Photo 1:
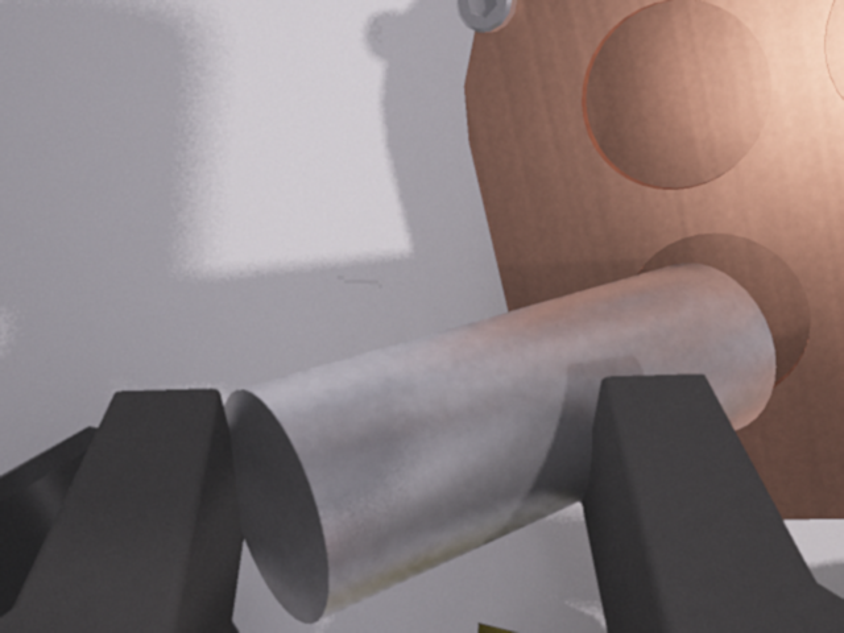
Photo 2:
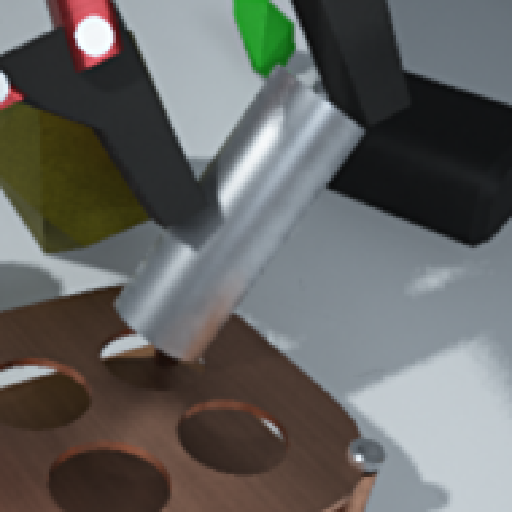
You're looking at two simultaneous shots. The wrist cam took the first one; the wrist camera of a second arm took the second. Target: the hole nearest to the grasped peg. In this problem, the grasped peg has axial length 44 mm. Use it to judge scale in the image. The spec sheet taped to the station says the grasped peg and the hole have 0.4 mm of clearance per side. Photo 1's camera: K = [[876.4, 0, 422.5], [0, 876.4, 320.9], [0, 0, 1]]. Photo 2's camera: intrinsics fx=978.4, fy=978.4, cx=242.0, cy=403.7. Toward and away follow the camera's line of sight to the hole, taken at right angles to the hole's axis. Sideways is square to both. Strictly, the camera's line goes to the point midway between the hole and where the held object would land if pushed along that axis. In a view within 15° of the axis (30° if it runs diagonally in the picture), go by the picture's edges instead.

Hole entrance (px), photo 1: (714, 320)
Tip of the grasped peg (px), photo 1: (698, 348)
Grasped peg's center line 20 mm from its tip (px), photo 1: (537, 407)
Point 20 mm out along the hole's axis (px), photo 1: (676, 390)
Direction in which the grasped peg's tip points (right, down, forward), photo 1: [0.82, -0.23, 0.52]
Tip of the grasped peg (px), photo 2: (157, 329)
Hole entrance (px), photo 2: (154, 357)
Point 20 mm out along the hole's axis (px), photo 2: (169, 250)
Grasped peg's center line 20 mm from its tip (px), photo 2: (228, 229)
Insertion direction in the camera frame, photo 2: [-0.17, 0.77, 0.61]
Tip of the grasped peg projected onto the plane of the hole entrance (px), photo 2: (154, 350)
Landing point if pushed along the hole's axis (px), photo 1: (705, 335)
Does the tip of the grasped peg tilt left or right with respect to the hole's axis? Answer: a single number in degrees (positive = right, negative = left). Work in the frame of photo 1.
26.5
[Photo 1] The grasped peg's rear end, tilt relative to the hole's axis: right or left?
Left
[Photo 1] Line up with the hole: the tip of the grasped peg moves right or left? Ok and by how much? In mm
0 mm
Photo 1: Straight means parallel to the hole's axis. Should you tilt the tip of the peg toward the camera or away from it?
away
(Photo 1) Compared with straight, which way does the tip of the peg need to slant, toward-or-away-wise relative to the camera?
Away from the camera
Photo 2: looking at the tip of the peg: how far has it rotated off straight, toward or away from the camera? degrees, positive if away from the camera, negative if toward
-16.0°
